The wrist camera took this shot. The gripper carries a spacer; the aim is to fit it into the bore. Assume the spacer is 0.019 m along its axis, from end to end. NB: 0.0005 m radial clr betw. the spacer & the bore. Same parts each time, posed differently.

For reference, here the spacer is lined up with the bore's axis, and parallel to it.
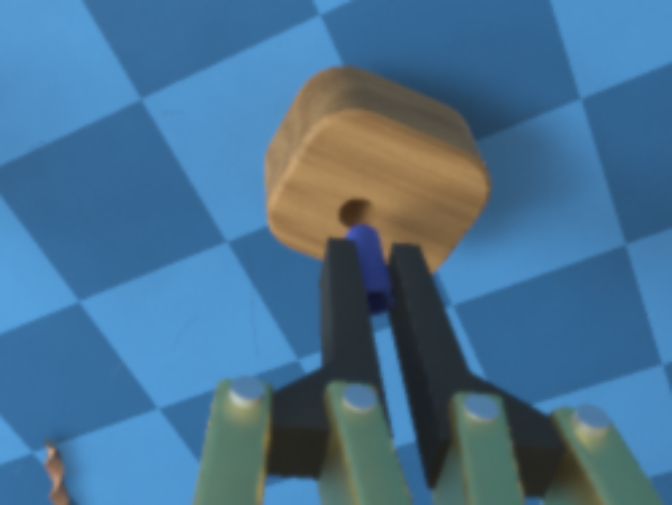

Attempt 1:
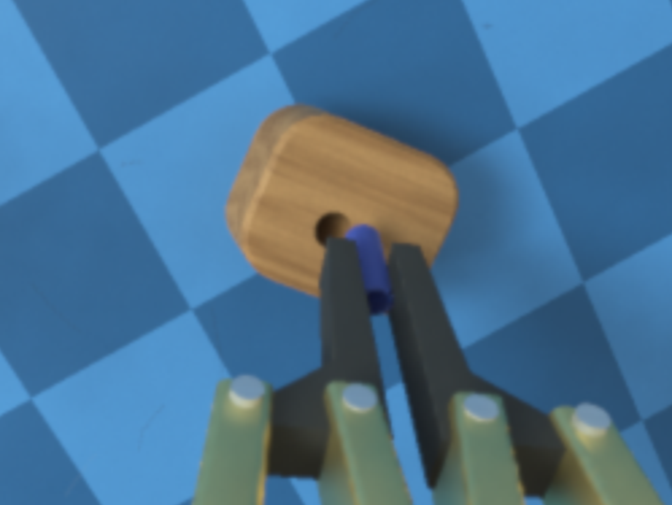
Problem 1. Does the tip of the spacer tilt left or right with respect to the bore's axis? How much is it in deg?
8° right

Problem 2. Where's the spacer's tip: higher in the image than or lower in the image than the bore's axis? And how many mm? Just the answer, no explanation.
1 mm lower
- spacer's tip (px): [362, 238]
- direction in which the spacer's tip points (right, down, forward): [0.04, -0.57, 0.82]
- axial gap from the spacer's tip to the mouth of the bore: 4 mm

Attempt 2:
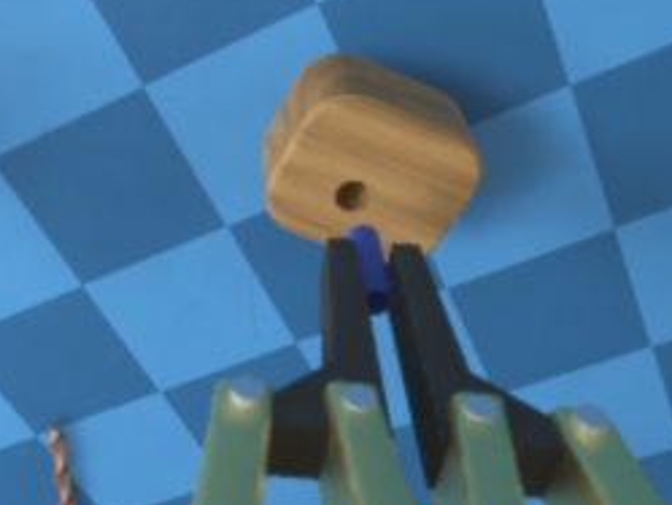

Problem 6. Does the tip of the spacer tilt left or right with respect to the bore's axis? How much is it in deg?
0°

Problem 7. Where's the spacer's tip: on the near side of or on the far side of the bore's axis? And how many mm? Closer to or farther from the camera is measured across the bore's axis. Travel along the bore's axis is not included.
0 mm
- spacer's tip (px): [361, 238]
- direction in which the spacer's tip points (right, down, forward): [0.04, -0.56, 0.82]
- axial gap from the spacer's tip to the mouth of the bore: 15 mm

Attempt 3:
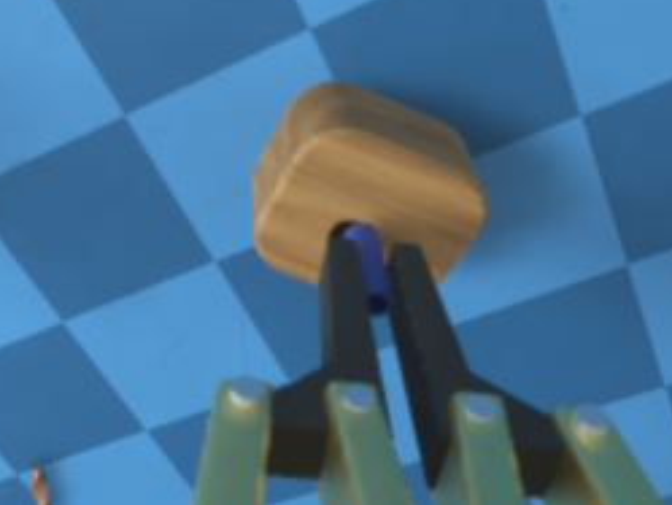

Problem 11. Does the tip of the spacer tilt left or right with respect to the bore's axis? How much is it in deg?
0°
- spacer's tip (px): [361, 236]
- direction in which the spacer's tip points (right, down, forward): [0.02, -0.62, 0.79]
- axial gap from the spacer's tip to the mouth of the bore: 0 mm
